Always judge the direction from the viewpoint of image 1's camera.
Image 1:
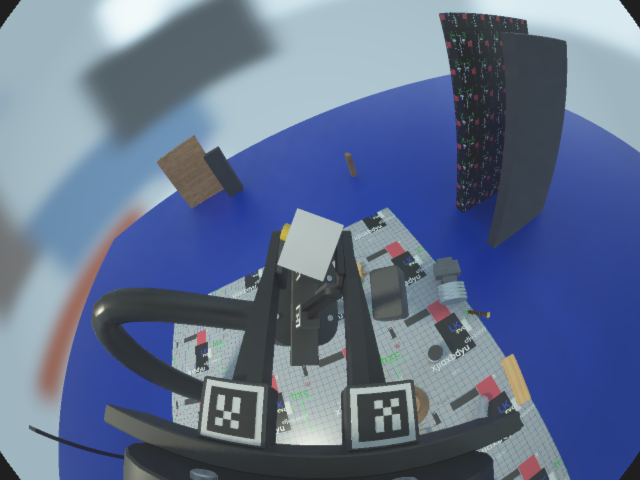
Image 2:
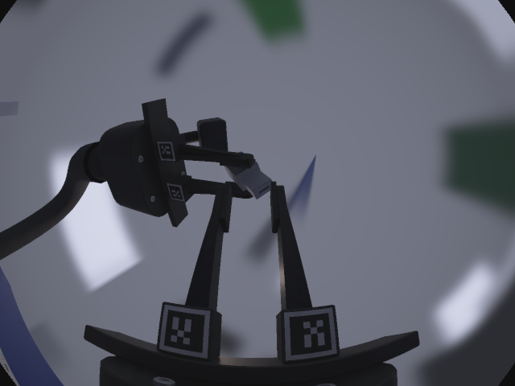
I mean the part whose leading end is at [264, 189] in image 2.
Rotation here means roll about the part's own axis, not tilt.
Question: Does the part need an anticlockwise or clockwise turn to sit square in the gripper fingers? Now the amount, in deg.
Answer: anticlockwise, 20°

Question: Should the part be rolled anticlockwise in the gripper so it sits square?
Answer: yes
